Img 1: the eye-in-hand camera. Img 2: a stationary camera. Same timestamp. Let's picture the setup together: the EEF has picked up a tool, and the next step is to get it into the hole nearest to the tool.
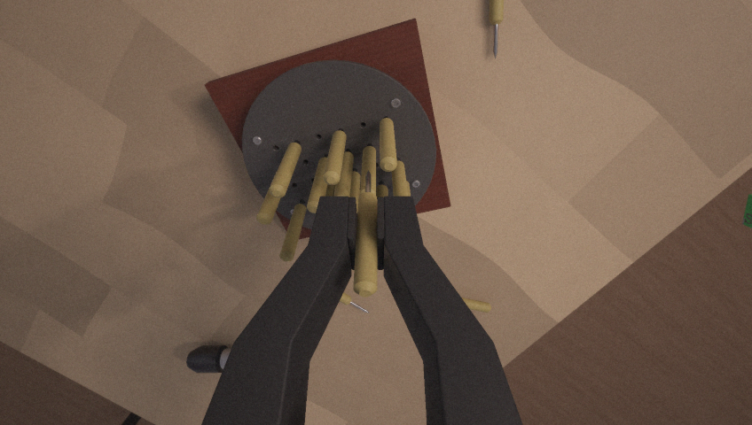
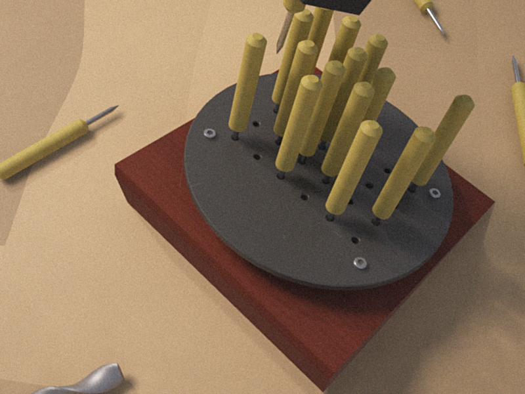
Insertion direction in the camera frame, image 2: [-0.19, 0.61, 0.77]
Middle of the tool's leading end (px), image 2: [276, 53]
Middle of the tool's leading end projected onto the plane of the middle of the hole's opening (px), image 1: [370, 124]
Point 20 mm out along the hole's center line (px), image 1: [361, 143]
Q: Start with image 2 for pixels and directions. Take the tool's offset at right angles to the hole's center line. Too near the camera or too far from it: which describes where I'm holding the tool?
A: Too far from it.
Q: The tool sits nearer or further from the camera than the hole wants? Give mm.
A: Further, 2 mm.
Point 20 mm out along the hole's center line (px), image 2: [268, 116]
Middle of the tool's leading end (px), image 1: [368, 170]
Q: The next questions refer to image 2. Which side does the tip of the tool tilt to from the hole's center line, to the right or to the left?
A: Left
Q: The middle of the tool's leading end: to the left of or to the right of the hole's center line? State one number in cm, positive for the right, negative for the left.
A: -0.3
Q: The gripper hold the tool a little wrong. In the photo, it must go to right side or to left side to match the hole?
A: Right side
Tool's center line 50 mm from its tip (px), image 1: [365, 276]
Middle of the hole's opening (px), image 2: [257, 156]
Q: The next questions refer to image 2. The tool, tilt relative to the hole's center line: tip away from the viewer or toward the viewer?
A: Toward
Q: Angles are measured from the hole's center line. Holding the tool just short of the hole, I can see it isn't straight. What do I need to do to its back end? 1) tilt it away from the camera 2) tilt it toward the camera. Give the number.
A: 2
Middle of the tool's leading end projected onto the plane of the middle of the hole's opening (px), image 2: [251, 150]
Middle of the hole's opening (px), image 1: [363, 125]
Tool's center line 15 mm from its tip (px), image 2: [291, 11]
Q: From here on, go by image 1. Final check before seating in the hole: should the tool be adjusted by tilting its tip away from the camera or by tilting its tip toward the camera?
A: It should be adjusted by tilting its tip 5.1° away from the camera.
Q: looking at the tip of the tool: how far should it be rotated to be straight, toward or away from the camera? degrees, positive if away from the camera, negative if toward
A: +5.1°
